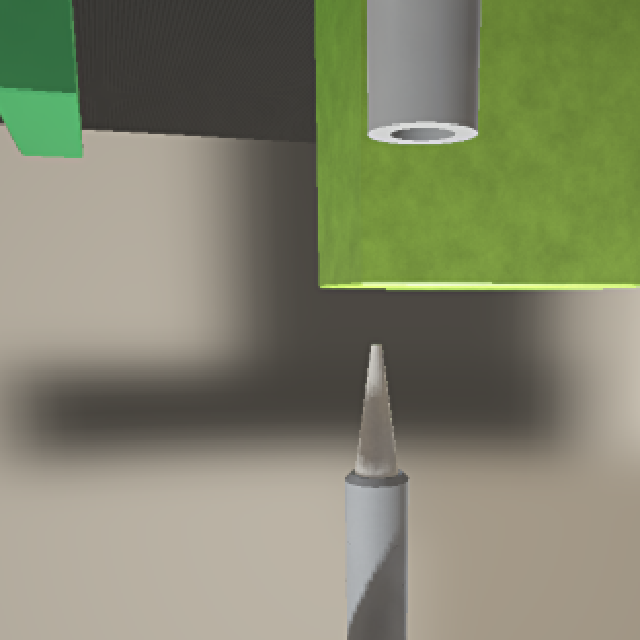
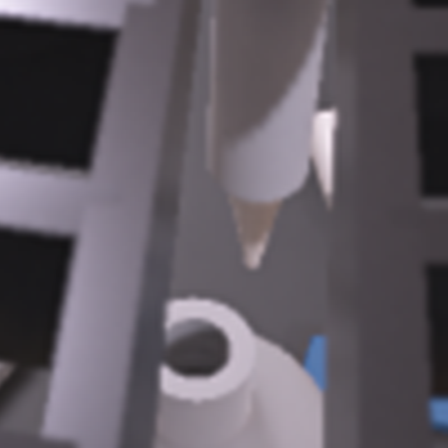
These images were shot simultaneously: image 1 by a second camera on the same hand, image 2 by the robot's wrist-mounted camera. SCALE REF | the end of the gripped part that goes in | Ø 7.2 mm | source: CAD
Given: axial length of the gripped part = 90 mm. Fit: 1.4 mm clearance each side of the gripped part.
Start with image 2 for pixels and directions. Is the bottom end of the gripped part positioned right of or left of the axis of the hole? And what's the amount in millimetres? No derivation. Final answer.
right, 6.9 mm
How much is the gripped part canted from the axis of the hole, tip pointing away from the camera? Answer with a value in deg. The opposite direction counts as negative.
-4
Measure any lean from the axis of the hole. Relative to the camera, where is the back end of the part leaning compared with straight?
Away from the camera
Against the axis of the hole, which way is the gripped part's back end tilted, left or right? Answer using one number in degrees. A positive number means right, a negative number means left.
0
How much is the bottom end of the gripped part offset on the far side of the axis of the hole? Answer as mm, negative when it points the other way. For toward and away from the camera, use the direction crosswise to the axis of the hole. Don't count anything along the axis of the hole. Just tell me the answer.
-1.1
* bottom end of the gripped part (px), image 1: (376, 344)
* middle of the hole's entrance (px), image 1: (422, 134)
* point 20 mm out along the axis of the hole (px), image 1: (421, 272)
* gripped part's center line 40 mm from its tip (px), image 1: (377, 581)
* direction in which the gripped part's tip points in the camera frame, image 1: [0.00, -0.96, -0.29]
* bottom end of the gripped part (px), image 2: (251, 262)
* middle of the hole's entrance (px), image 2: (195, 348)
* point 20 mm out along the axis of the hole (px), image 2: (194, 290)
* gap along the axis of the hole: 30.9 mm
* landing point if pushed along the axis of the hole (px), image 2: (245, 357)
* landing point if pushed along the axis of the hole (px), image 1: (376, 133)
